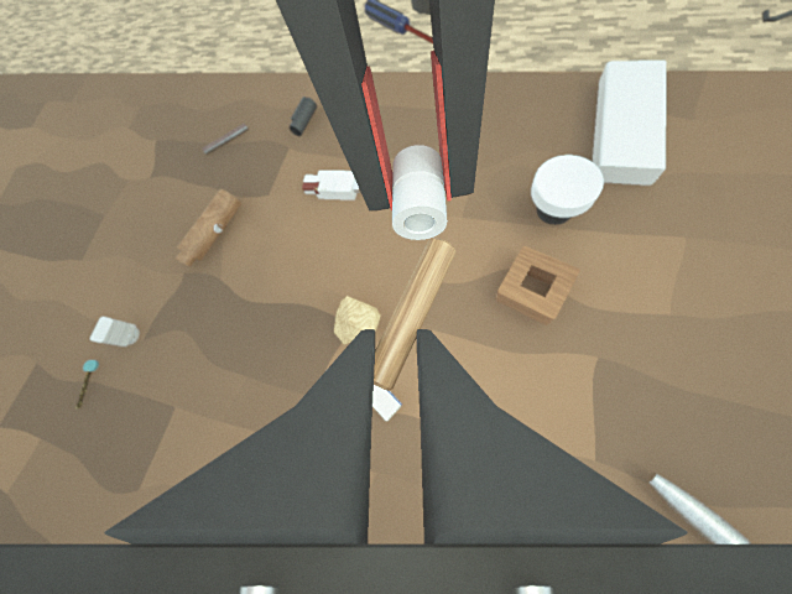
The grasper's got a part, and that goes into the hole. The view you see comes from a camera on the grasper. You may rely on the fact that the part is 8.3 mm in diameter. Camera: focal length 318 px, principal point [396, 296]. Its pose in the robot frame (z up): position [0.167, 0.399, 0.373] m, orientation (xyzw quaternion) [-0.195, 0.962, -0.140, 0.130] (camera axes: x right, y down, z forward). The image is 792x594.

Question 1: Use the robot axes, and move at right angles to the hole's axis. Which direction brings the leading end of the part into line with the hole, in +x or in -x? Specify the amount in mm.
5.7 mm +x
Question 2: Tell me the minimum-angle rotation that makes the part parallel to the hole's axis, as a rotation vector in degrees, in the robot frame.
[6, 0, 27]
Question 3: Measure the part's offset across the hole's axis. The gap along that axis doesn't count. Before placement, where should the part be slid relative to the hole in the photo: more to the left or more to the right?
It should be slid more to the left.
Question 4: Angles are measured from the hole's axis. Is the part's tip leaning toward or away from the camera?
It's leaning toward the camera.
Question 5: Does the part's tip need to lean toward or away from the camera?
It needs to lean away from the camera.
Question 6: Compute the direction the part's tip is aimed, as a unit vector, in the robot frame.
[-0.03, -1.00, 0.01]
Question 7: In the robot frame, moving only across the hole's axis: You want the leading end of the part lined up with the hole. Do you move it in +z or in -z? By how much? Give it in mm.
0.8 mm +z
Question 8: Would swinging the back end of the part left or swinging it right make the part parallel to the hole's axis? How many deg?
27 degrees right
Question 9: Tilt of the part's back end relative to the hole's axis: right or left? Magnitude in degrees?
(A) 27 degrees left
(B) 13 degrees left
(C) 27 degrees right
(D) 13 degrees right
A
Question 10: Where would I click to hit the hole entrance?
[419, 224]
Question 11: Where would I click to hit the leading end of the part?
[443, 244]
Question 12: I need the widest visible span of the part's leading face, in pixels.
23
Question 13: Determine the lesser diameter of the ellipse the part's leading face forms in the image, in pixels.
9
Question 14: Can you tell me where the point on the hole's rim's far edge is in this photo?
[420, 232]
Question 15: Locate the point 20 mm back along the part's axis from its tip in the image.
[413, 308]
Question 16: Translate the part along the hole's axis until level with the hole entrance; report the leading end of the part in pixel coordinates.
[441, 223]
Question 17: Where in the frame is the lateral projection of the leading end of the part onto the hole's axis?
[420, 245]
